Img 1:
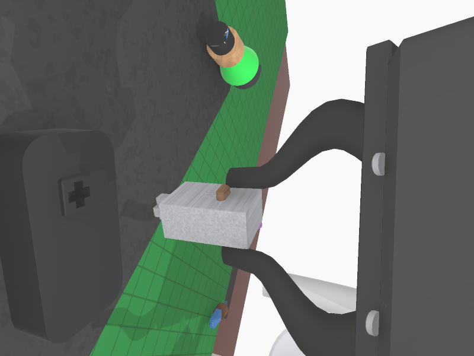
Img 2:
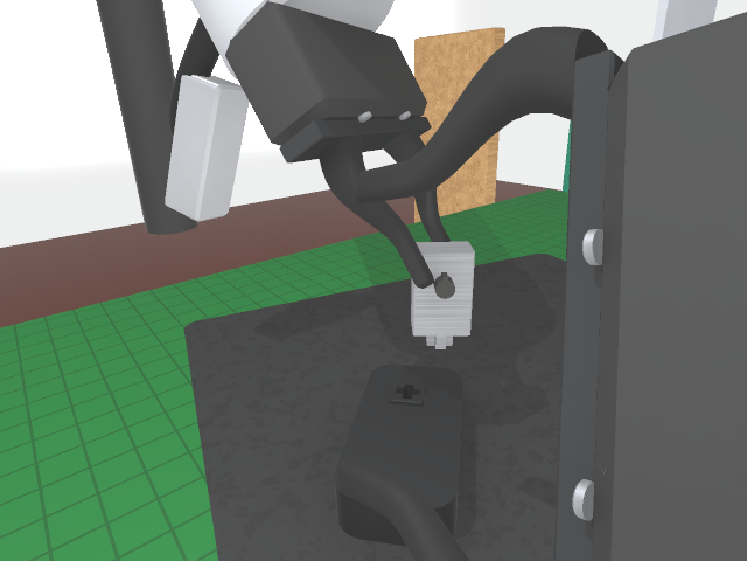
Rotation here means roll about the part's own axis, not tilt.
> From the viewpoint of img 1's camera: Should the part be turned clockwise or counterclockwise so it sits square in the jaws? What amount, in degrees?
Clockwise, 26 deg
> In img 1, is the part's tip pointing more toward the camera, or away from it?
Away
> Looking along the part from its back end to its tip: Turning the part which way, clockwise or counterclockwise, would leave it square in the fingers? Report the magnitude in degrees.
Clockwise, 26 deg
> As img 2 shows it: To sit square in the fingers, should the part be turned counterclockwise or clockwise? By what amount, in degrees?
Clockwise, 26 deg
